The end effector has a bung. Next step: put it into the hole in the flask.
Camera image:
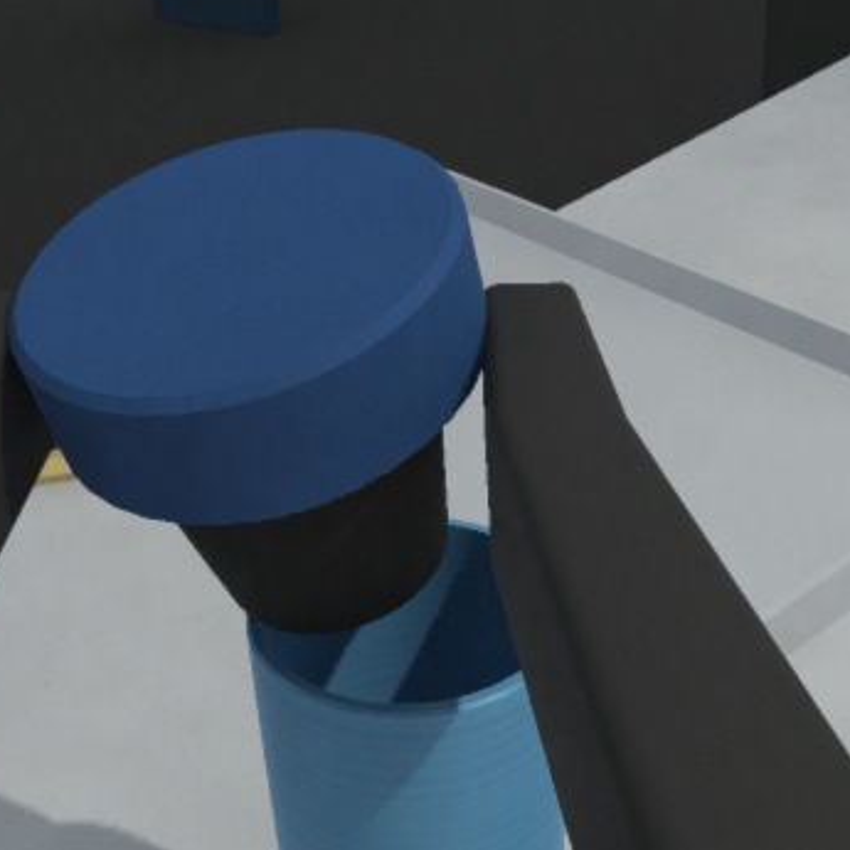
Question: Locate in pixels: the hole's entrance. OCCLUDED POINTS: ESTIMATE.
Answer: [408, 605]

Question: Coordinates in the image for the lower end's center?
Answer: [335, 545]

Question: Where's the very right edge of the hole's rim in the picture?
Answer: [556, 594]

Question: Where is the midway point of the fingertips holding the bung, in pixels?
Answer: [263, 363]

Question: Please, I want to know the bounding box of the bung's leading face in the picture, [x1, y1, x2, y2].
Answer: [225, 465, 448, 634]

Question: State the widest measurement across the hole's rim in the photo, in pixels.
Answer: 297 px

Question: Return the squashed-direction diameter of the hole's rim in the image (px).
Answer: 181 px

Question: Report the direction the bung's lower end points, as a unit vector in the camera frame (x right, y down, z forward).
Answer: [0.19, 0.83, 0.52]

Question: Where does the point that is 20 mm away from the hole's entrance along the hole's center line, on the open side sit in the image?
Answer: [401, 440]

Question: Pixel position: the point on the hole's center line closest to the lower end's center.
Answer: [407, 572]

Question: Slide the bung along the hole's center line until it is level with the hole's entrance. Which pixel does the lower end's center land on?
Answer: [338, 577]

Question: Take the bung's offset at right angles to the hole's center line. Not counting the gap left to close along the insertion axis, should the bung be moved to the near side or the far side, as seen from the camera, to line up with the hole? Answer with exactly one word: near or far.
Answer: near

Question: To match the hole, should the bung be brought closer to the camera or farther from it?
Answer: Closer

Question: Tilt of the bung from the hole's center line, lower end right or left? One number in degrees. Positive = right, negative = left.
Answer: 11

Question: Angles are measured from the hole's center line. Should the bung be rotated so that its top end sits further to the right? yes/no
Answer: yes

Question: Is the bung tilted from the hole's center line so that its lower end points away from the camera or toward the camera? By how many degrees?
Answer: away, 10 degrees

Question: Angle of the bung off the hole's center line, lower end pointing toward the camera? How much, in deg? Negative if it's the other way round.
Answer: -10

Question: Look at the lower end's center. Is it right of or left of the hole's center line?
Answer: left

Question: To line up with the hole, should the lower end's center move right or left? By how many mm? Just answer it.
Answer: right, 7.2 mm

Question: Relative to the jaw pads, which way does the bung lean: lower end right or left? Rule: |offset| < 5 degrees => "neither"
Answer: right
